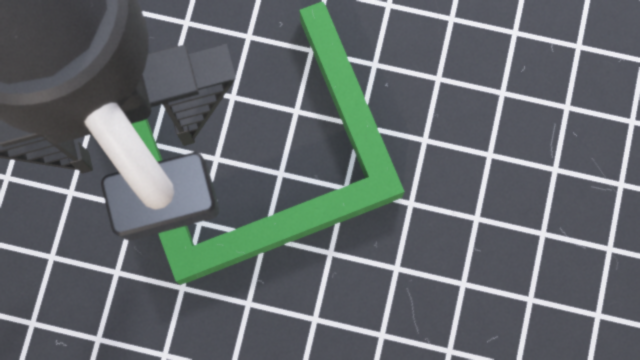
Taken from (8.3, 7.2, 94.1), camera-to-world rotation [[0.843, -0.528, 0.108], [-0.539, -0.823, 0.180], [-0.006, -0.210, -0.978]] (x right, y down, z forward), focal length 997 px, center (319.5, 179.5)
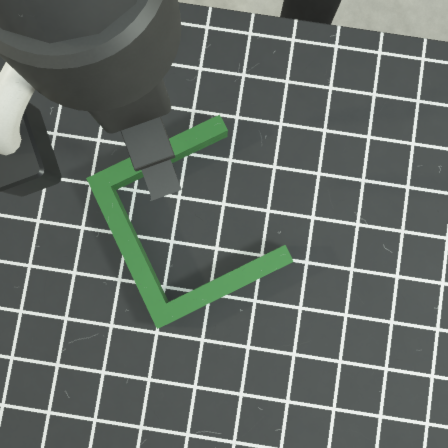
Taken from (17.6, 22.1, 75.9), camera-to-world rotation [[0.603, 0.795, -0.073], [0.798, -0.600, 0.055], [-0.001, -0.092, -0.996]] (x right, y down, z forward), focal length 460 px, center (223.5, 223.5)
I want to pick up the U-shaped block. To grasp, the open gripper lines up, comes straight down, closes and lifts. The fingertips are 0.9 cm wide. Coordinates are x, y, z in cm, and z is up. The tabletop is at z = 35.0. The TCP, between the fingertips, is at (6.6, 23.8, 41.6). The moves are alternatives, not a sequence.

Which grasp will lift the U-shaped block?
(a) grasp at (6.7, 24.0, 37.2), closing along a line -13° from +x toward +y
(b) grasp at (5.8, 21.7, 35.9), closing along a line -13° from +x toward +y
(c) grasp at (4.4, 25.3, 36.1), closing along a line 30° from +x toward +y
(b)

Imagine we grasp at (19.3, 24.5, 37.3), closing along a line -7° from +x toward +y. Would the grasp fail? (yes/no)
yes

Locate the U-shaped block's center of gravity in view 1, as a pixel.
(263, 166)
